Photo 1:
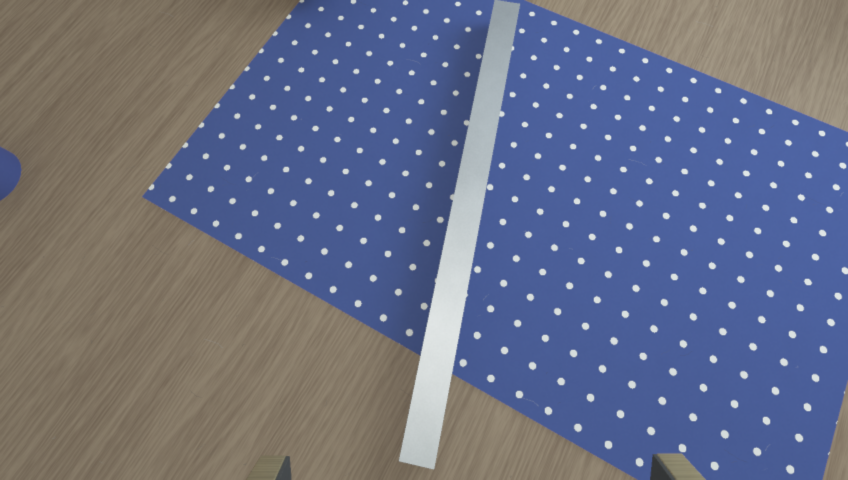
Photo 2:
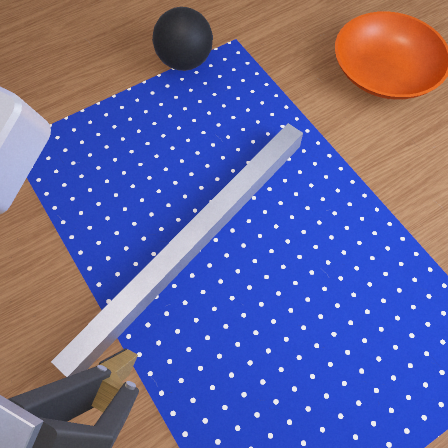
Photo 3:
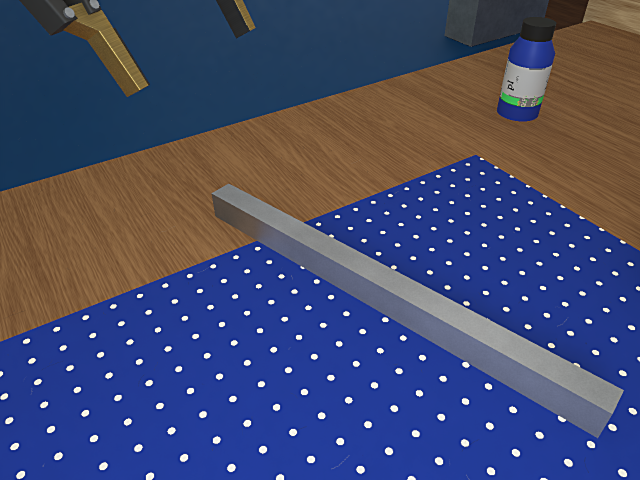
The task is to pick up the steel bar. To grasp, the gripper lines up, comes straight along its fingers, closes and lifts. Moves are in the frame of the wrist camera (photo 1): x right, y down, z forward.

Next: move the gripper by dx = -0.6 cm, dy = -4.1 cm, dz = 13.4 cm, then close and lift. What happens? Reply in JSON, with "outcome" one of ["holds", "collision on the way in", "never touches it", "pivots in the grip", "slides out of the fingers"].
{"outcome": "pivots in the grip"}
